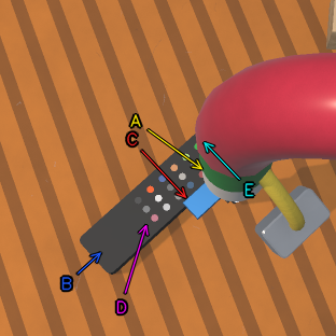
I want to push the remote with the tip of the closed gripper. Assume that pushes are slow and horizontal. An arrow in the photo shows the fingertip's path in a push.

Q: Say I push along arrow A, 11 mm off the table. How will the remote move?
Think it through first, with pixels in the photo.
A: The push goes from [148, 129] to [201, 168].
In the photo, it goes mostly right.
The center of mass is at [162, 197].
The push's line passes above the center of mass.
Pushing right, above the center of mass, turns it clockwise.
Answer: It slides, and turns clockwise by about 20° (seen from above).
